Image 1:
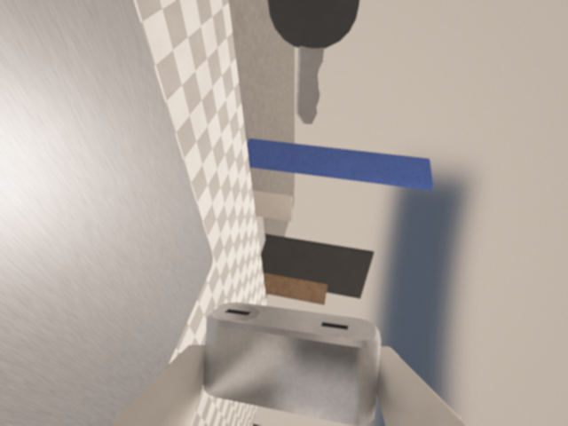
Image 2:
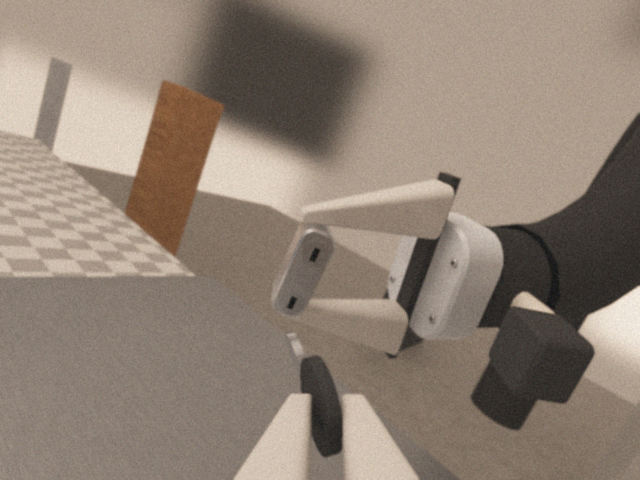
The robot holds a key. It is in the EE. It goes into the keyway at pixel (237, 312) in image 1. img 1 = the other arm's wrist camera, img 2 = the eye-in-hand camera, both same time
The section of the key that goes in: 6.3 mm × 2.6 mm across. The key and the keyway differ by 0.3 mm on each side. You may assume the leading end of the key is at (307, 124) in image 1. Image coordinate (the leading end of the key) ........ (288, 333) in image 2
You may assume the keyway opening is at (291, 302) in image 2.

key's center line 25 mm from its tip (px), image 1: (312, 23)
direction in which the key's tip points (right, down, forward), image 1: [-0.03, 0.95, 0.32]
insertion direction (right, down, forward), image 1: [-0.06, 1.00, 0.06]
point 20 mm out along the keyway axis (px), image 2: (292, 325)
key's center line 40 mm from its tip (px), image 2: (332, 434)
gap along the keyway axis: 53 mm
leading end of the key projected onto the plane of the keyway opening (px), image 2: (288, 270)
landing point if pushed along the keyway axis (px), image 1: (296, 309)
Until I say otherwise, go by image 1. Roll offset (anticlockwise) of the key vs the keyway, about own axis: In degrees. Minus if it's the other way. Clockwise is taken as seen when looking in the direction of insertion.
25
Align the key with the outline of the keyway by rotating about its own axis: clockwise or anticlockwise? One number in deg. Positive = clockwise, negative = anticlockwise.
25
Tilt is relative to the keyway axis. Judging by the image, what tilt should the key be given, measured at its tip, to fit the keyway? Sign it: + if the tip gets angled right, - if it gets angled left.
-2°
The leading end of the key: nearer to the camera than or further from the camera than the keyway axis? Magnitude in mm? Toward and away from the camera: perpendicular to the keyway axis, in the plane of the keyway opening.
further, 4 mm
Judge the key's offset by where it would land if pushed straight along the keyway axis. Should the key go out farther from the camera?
No
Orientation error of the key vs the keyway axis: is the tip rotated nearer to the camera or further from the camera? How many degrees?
further, 15 degrees
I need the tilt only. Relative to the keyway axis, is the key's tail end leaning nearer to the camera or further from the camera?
nearer
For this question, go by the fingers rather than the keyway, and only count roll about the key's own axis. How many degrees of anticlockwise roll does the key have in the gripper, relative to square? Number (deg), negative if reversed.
-1
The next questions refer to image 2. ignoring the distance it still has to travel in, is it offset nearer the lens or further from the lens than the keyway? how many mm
nearer the lens, 17 mm
